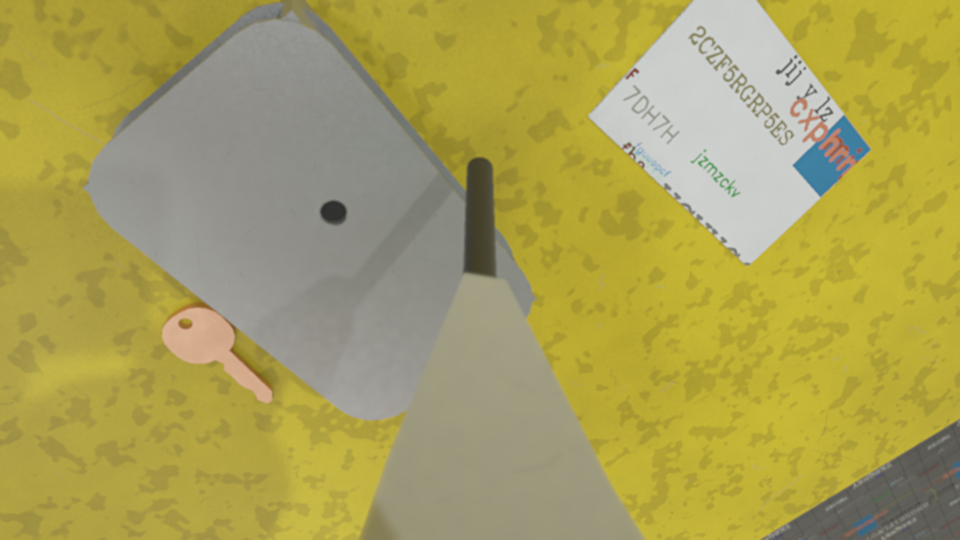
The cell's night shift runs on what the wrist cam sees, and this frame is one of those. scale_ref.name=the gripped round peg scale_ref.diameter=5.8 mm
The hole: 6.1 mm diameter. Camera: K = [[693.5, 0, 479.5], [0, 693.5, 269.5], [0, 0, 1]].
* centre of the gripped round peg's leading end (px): (479, 168)
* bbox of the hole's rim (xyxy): [320, 201, 346, 225]
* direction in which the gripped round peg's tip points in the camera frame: [0.00, -0.59, 0.80]
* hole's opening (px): (333, 213)
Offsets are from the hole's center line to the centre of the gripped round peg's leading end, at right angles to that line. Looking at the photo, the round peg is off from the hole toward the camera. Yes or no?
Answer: Yes
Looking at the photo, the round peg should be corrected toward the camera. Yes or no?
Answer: No
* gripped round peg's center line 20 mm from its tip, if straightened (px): (502, 207)
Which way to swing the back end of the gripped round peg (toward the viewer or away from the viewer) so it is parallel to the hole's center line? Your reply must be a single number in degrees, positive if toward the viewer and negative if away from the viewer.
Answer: 3.5
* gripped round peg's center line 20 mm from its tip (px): (479, 218)
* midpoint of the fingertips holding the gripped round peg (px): (474, 313)
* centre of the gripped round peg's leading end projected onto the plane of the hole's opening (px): (467, 148)
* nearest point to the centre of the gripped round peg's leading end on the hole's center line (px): (335, 238)
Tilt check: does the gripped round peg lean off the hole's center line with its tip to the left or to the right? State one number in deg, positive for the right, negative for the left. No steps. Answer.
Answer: 13.4
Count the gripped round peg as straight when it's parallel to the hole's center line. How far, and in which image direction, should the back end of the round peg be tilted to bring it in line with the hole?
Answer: 13.4° to the right
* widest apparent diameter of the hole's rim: 27 px
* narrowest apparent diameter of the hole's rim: 24 px
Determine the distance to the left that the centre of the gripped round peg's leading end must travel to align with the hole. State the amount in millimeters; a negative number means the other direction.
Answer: 34.0
